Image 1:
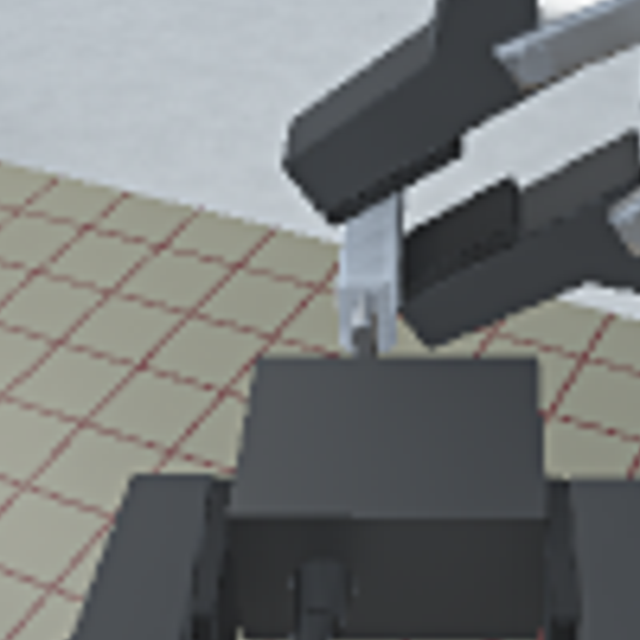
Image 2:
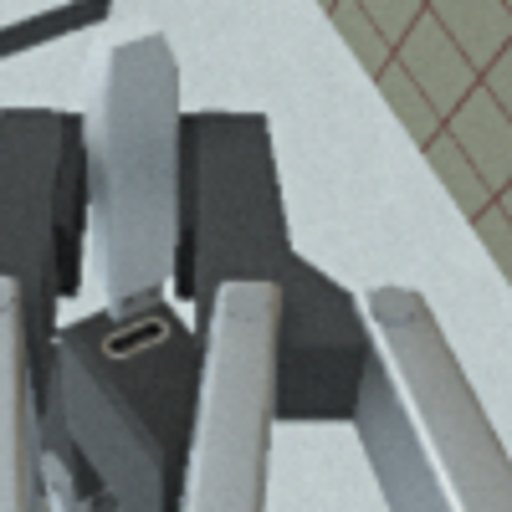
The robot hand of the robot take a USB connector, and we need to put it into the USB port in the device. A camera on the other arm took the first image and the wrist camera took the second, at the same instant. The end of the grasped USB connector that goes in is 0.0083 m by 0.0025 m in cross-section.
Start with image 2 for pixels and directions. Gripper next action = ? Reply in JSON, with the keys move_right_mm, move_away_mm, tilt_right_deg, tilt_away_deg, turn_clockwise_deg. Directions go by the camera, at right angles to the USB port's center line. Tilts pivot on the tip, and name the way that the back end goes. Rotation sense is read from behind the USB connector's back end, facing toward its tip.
{"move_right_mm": -0.2, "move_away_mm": 2.0, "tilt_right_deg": 0, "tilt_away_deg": 0, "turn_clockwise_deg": -2}
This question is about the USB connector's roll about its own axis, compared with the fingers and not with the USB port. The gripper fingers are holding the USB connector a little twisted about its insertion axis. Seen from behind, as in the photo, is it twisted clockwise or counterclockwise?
Counterclockwise
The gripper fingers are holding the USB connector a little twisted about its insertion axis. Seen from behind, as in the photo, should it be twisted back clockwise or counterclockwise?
Clockwise
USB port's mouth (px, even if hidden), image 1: [341, 409]
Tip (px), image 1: [362, 353]
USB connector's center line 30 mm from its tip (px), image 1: [375, 219]
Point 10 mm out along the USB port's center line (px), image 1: [347, 356]
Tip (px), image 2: [136, 306]
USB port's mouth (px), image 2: [135, 337]
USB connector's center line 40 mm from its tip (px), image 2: [130, 84]
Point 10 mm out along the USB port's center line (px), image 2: [134, 293]
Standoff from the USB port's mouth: 9.4 mm
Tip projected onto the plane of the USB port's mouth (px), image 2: [137, 348]
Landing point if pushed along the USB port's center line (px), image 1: [358, 403]
